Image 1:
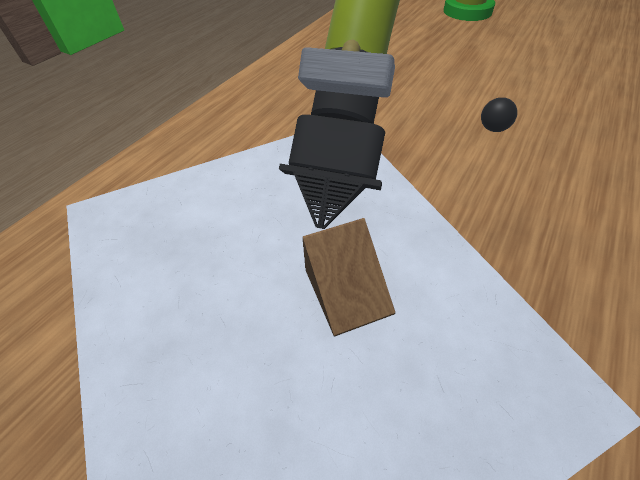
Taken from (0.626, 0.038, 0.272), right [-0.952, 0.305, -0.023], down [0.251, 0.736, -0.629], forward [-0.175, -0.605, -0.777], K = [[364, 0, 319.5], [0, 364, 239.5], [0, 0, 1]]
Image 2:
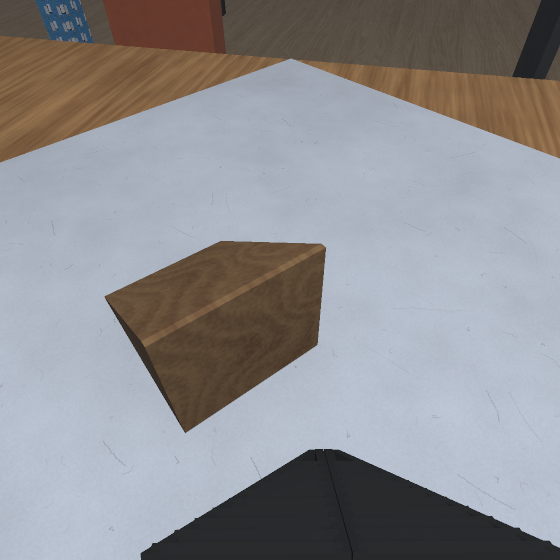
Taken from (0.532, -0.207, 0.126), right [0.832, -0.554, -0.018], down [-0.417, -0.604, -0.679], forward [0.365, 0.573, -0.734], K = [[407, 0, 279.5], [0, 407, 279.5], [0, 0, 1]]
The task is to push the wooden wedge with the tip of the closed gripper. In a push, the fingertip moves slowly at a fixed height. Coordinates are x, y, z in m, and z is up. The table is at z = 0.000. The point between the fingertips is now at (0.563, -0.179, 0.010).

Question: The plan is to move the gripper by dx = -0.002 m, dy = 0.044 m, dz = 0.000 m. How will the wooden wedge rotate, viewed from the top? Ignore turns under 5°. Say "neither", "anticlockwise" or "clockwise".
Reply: neither

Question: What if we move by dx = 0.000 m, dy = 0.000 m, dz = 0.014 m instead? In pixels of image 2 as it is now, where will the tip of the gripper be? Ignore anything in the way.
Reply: (327, 435)

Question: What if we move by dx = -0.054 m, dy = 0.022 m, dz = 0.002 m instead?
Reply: (100, 503)
